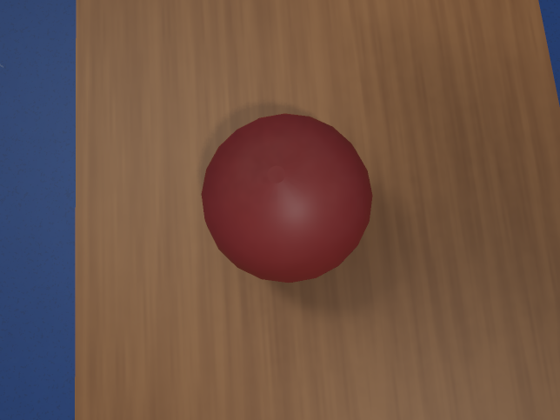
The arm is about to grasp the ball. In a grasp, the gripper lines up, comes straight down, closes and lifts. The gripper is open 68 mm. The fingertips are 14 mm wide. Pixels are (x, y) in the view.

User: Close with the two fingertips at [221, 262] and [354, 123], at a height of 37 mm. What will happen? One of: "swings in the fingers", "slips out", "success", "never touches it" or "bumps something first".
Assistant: success
